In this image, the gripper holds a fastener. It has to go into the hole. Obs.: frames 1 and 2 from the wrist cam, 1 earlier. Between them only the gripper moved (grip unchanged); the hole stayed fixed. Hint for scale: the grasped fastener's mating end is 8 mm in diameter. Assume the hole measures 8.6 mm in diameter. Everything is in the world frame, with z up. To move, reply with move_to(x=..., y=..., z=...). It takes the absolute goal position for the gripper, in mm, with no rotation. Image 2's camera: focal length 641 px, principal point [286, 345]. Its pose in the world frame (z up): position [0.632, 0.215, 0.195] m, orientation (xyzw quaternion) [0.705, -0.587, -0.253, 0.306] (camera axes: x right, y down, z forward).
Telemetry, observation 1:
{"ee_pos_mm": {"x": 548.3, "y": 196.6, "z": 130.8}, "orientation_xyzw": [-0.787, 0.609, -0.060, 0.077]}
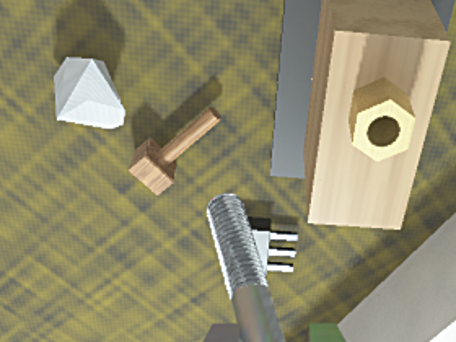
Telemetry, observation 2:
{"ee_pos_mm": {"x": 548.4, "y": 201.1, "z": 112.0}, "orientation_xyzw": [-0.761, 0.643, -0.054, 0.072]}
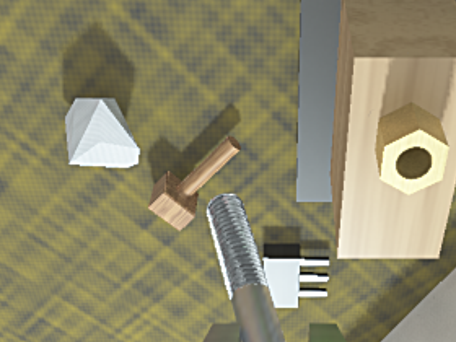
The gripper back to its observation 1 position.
move_to(x=548.3, y=196.6, z=130.8)

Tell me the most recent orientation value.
[-0.761, 0.643, -0.054, 0.072]

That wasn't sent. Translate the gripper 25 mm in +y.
move_to(x=548.4, y=226.1, z=112.0)
